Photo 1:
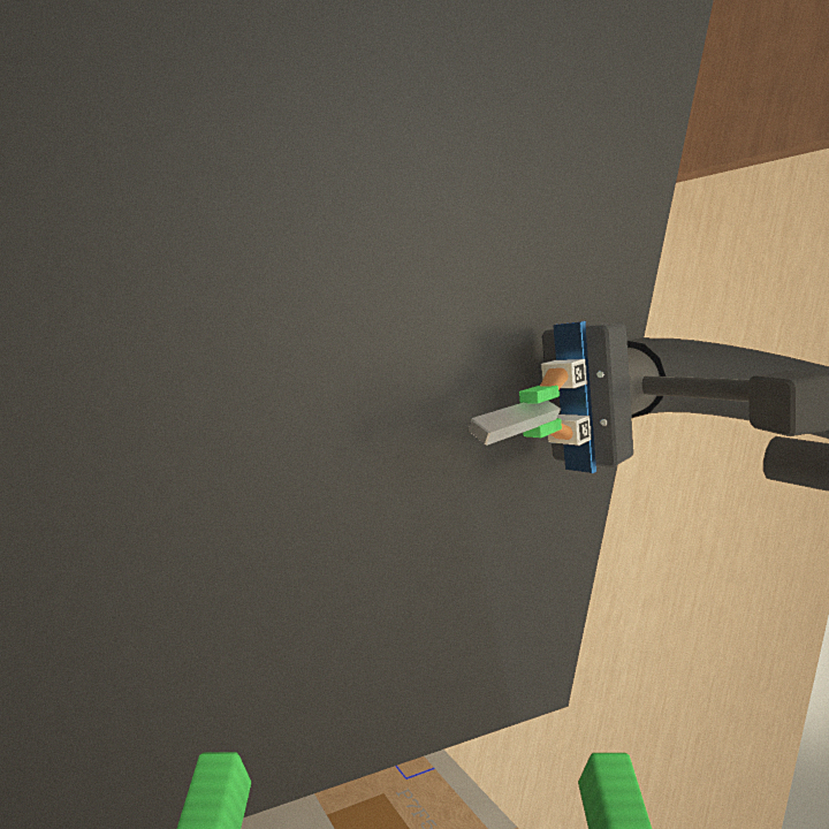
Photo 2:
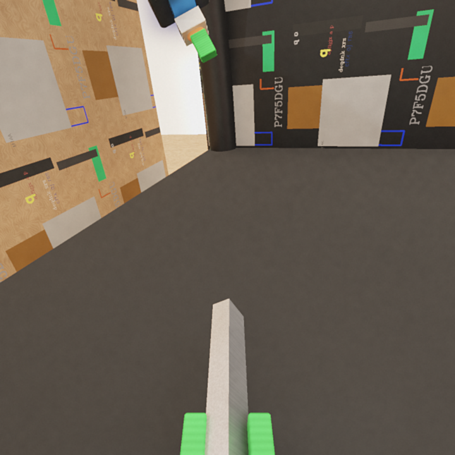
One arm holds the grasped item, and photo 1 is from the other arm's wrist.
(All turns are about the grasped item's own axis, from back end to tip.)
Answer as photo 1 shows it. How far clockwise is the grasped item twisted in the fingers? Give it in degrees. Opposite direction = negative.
29
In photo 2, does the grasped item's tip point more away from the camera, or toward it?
away
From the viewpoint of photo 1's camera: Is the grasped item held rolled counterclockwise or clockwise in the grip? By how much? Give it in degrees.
clockwise, 29 degrees
